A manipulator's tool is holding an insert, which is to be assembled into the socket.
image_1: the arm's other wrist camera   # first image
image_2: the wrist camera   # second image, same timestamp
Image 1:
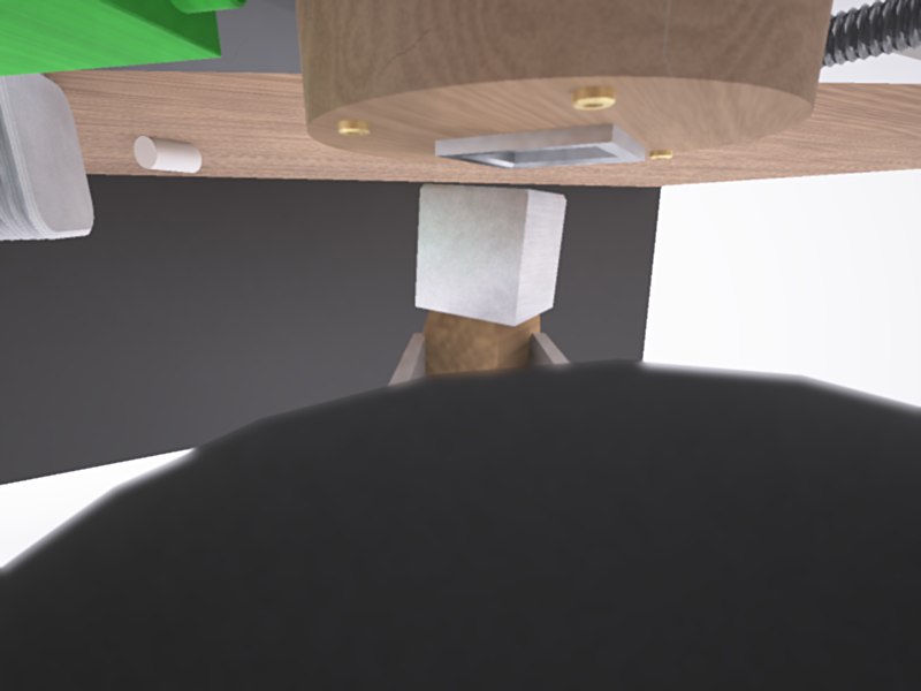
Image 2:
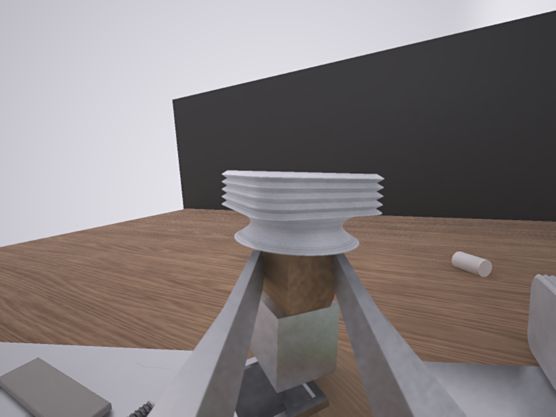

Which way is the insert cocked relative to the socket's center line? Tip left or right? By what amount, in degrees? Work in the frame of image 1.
right, 5°

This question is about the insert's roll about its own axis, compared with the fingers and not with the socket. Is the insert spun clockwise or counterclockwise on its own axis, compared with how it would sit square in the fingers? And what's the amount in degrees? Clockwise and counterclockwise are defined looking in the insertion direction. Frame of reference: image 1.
counterclockwise, 29°

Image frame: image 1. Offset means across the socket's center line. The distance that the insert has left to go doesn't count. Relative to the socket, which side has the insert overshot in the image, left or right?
Left

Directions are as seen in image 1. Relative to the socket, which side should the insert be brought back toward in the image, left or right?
Right

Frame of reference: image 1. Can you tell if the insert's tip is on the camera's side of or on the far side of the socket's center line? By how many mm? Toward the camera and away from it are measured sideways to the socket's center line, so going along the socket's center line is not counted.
far side, 4.5 mm

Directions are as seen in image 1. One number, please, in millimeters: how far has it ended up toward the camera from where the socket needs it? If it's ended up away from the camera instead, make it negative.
-4.5 mm

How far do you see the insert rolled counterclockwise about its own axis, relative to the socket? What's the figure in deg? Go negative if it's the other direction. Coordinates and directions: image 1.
0

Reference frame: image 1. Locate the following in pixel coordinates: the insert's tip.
(497, 189)

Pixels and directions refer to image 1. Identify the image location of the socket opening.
(546, 158)

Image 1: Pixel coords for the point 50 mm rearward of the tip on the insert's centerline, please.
(482, 361)

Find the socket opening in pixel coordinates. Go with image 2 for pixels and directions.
(265, 385)

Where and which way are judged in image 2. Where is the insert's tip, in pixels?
(290, 361)

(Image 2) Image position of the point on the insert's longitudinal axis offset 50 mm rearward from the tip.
(294, 260)

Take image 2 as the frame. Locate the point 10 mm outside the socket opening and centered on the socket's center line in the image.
(264, 365)

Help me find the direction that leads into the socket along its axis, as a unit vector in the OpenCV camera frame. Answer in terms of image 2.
[0.05, 0.99, 0.14]

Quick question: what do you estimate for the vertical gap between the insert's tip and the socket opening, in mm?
7.1 mm

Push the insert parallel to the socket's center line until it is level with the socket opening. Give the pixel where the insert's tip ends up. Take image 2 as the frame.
(291, 375)

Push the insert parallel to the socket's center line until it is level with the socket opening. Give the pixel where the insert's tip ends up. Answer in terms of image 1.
(497, 161)

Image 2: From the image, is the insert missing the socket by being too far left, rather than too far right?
No

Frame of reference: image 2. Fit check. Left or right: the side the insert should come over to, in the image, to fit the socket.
Left
